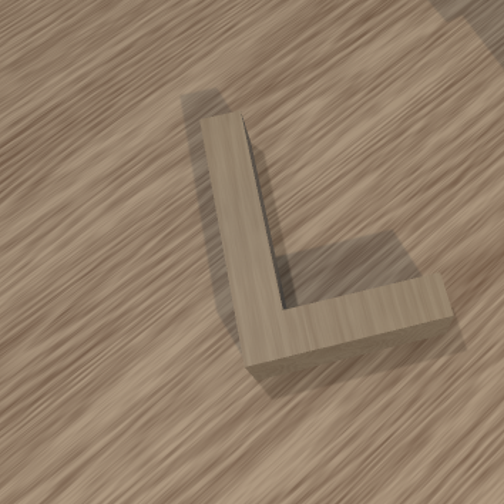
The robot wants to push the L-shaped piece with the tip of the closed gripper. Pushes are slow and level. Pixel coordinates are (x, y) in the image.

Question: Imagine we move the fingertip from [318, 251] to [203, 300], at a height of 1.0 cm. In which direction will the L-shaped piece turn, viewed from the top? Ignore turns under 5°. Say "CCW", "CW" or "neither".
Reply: CCW
